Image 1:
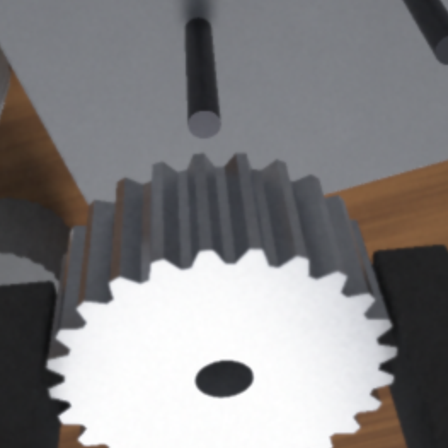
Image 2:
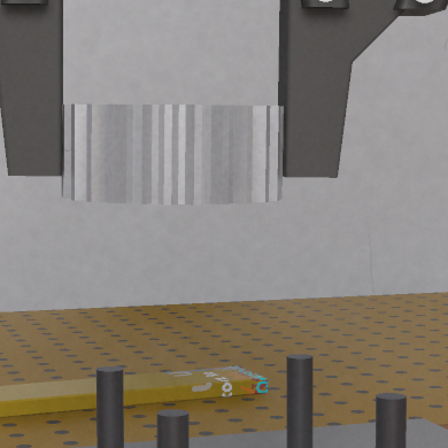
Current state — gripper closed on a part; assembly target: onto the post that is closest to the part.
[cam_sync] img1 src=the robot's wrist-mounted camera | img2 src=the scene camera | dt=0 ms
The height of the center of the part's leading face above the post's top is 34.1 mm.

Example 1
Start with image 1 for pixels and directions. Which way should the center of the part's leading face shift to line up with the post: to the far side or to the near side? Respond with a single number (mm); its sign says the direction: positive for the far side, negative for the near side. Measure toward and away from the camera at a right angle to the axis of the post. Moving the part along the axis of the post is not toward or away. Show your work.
Image 1: leading end at [215, 275], post at [204, 124]
Image 2: leading end at [171, 197], post at [172, 412]
Let g be the gap along the axis, d the offset away from image 1's camera, and s the offset to the right in image 1
s ≈ 0.1 mm
In image 1 it looks 17.3 mm out along the axis: 0.56 g + 0.83 d = 17.3
In image 2 it looks 33.7 mm out along the axis: 0.97 g - 0.22 d + 0.01 s = 33.7
Solving: g = 34.2 mm, d = -2.3 mm
So: 2.3
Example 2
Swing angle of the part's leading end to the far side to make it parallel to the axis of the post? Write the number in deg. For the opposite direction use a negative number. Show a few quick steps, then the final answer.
Leading end at [215, 275]
10 mm back along its center line: [221, 343]
If it were straight, that would be at [219, 344]
The difference has a component of 0.0 px to the near side
At about 6.43 px/mm, that's 0.0 / 6.43 = 0.0 mm
Its rear end leans asin(0.0 / 10) = 0° that way
So: 0
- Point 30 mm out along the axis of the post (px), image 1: [213, 263]
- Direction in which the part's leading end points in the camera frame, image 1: [-0.08, -0.57, 0.82]
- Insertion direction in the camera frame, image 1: [-0.06, -0.57, 0.82]
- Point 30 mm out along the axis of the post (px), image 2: [171, 224]
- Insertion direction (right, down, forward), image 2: [0.01, 1.00, 0.09]
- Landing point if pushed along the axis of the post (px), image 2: [172, 409]
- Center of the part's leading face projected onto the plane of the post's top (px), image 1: [204, 113]
